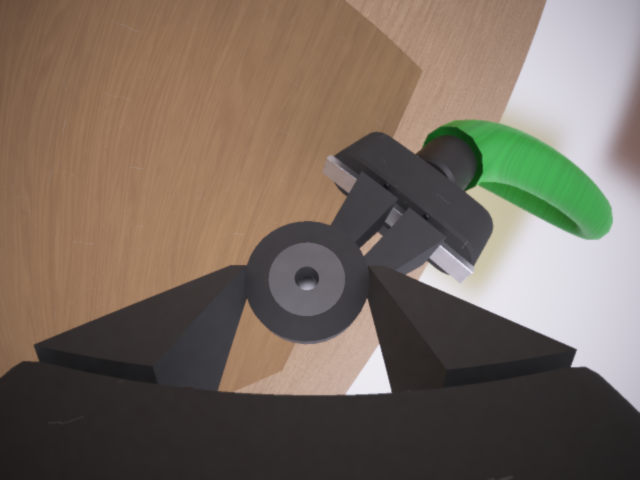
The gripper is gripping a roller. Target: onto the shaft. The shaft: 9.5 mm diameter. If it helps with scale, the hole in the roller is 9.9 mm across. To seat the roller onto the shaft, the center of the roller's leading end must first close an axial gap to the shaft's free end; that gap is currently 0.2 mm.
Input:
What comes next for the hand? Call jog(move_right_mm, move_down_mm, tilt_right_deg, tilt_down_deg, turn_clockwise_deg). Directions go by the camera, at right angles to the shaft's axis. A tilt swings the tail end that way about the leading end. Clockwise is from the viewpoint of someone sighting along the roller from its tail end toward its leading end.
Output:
jog(-0.1, -0.1, 0, 0, 0)

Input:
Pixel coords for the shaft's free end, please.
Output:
[307, 286]

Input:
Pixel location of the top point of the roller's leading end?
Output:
[307, 234]

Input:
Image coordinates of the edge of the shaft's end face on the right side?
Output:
[317, 286]

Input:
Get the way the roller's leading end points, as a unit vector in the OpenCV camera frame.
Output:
[-0.01, 0.38, 0.93]

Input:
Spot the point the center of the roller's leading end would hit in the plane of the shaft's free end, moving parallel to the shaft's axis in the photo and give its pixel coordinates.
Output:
[307, 287]
